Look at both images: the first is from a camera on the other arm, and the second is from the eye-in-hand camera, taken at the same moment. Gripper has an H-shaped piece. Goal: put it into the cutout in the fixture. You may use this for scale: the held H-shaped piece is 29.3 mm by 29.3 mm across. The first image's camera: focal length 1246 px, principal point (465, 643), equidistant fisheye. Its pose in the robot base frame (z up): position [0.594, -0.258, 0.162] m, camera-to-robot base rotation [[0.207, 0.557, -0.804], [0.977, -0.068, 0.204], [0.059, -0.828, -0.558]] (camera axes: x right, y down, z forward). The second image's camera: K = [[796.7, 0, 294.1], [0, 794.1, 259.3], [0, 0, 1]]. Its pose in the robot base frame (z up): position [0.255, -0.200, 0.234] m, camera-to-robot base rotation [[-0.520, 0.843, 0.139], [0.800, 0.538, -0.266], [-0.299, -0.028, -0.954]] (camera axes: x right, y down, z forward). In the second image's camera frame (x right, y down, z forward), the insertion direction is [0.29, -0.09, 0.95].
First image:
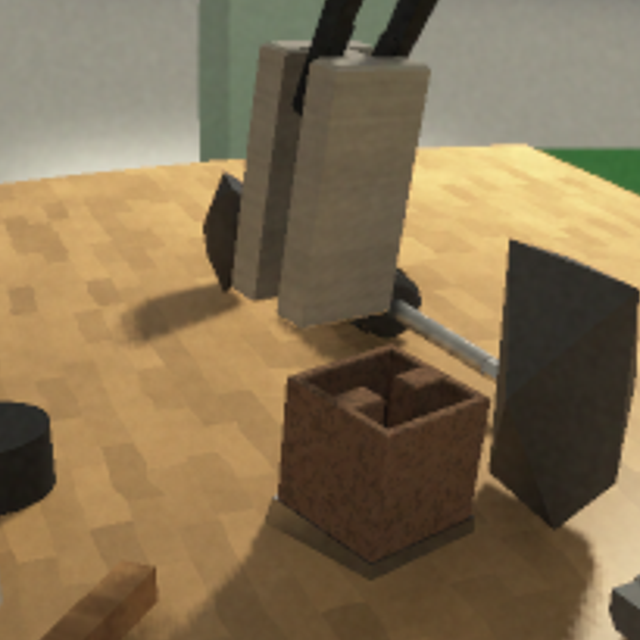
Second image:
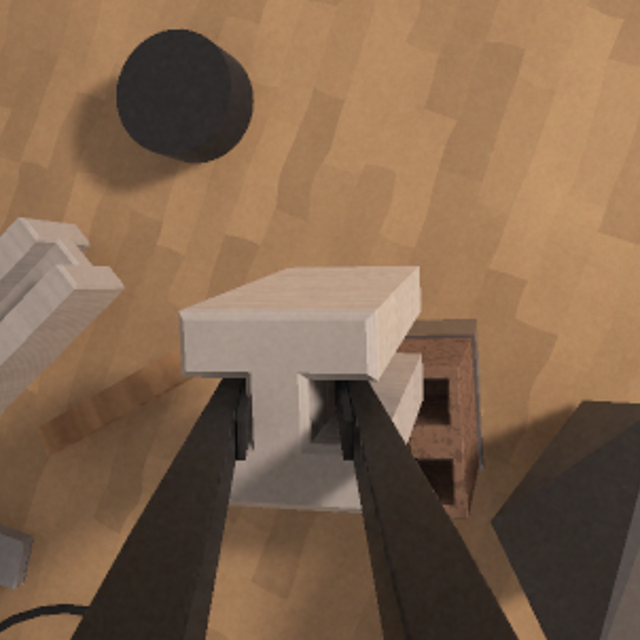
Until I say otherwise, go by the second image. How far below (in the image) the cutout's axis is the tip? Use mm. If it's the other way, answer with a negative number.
-29.2
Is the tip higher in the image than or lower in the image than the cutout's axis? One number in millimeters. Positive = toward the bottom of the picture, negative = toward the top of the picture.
-29.2
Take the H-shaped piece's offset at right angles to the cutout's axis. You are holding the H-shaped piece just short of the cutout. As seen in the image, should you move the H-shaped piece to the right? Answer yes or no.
Yes
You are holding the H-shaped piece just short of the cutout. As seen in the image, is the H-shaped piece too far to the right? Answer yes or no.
No
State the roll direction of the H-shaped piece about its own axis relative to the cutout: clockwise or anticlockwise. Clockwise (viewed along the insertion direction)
Clockwise
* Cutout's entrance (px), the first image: (389, 386)
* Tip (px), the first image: (309, 302)
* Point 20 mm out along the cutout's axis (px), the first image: (399, 314)
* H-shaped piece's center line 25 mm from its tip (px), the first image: (322, 212)
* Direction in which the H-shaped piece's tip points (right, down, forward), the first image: [-0.18, 0.79, 0.59]
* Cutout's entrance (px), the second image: (386, 442)
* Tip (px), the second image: (355, 331)
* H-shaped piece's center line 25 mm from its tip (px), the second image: (333, 353)
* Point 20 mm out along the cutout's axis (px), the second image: (369, 470)
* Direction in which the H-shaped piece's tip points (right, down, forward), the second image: [0.25, -0.09, 0.96]
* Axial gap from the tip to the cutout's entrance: 12.3 mm
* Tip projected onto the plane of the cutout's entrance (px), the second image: (367, 321)
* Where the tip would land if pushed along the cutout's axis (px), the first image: (305, 344)
